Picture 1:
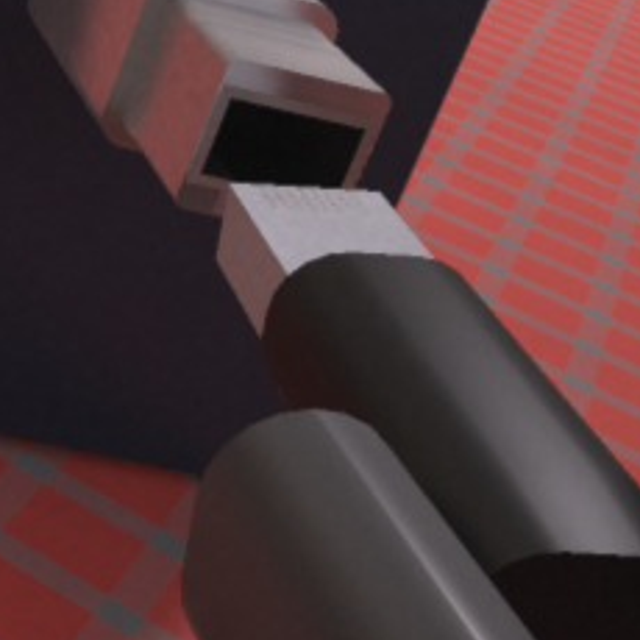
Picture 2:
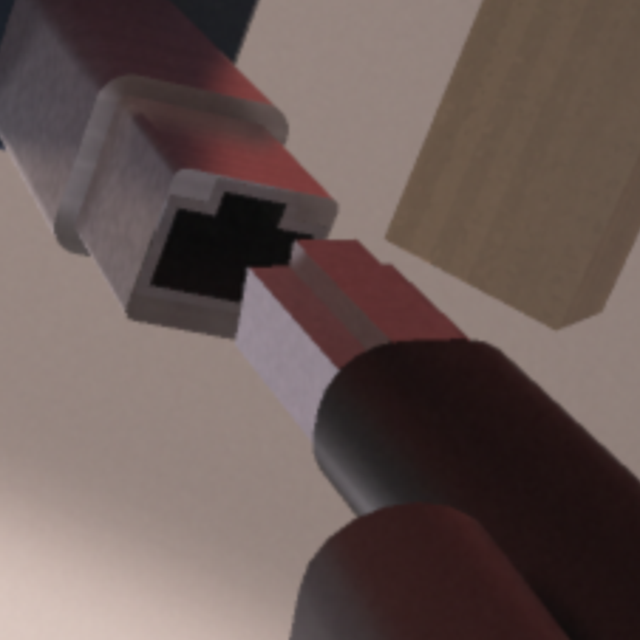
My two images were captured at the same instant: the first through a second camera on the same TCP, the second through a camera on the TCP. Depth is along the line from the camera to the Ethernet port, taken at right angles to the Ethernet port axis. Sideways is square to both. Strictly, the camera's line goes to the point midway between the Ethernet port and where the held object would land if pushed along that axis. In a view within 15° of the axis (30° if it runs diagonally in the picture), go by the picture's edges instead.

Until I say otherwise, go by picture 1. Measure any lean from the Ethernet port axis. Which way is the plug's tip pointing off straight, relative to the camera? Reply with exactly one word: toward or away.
away

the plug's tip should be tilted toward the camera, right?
yes

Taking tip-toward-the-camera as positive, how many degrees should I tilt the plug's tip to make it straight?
3 degrees

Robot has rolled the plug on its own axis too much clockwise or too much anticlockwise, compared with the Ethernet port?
anticlockwise

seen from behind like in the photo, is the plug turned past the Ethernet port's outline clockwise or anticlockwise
anticlockwise

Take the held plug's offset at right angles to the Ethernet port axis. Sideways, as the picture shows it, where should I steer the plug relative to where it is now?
Further right

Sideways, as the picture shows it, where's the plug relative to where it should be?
Too far left

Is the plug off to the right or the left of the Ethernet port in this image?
The left

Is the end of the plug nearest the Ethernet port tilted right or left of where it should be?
right

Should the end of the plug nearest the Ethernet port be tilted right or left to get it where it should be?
left

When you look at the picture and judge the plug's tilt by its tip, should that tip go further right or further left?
The tip should go further left.
